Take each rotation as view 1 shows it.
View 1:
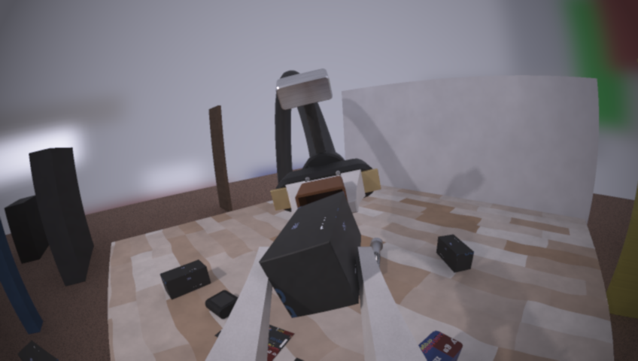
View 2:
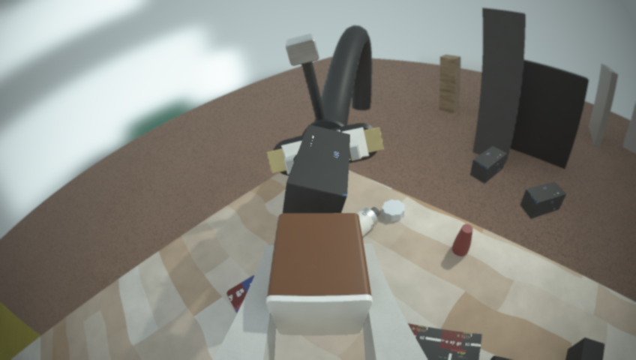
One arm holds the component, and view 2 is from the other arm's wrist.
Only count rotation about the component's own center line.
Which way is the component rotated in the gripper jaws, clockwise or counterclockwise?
counterclockwise

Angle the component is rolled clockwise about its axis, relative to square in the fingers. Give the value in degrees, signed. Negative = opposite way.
-24
